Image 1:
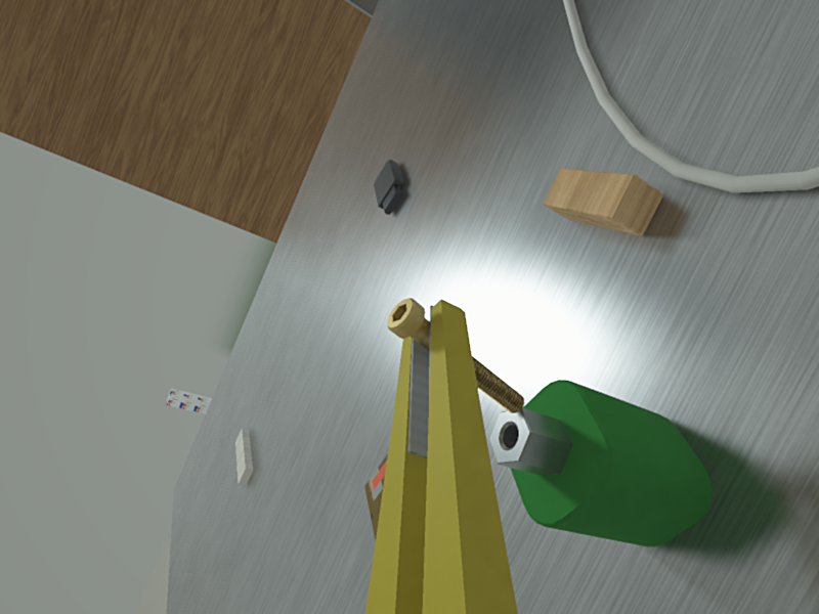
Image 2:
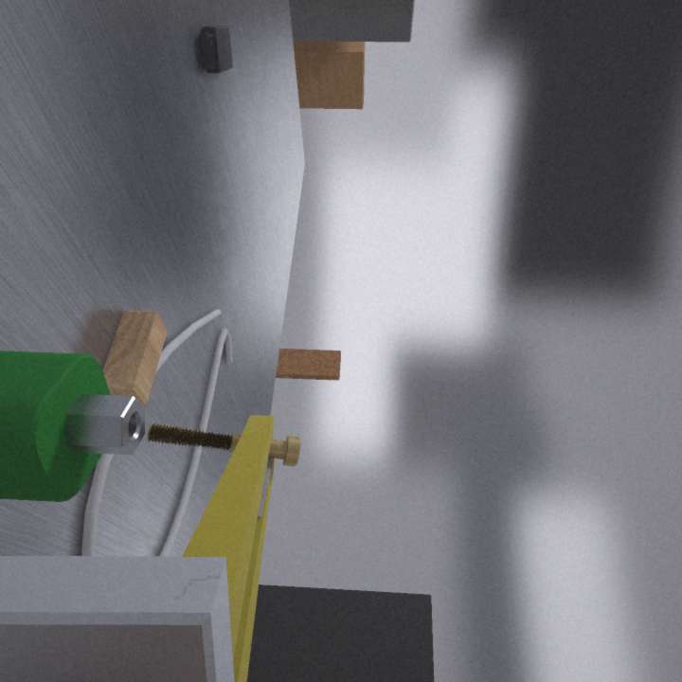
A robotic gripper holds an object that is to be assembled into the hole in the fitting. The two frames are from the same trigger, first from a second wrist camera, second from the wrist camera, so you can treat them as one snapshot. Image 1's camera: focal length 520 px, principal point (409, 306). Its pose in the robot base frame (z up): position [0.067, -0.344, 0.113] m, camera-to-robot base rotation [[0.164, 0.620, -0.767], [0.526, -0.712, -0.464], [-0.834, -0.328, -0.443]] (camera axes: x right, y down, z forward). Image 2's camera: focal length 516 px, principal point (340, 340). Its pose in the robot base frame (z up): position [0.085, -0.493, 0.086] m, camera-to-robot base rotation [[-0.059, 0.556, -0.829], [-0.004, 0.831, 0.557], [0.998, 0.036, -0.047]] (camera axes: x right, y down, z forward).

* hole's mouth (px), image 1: (508, 435)
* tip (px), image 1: (516, 404)
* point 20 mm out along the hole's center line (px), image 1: (437, 414)
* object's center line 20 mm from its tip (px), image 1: (459, 359)
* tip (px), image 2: (149, 431)
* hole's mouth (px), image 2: (134, 425)
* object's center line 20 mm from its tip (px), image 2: (230, 442)
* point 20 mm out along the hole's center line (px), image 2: (218, 429)
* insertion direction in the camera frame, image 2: [-1.00, -0.04, 0.05]
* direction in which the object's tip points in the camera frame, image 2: [-0.97, -0.17, -0.18]
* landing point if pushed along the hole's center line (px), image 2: (146, 431)
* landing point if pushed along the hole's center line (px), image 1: (518, 405)

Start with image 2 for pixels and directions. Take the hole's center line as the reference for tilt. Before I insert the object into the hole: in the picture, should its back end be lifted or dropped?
Lifted

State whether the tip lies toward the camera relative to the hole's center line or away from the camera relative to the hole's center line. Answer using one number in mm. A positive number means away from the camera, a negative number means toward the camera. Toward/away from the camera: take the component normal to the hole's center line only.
+7.2

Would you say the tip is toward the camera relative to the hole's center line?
no

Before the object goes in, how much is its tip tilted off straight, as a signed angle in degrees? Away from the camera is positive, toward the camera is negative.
-14.5°

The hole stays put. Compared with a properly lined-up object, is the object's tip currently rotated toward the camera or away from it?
The tip is rotated 14.5° toward the camera.
